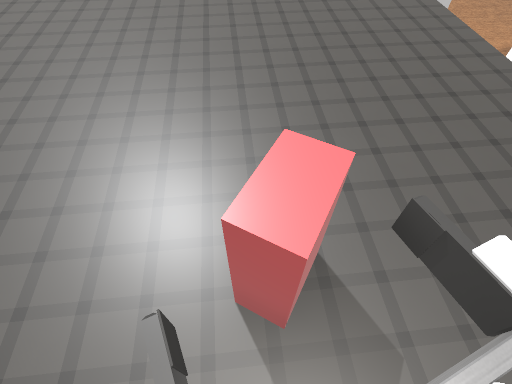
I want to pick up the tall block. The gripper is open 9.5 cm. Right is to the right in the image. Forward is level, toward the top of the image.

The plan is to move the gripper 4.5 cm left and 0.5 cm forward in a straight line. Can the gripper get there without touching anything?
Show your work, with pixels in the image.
Path of the gripper's tip: (297, 260) to (174, 248)
Height above the table: 9.1 cm to 9.1 cm
After 2.8 cm, a finger hits the tall block at (326, 221).
Answer: No.
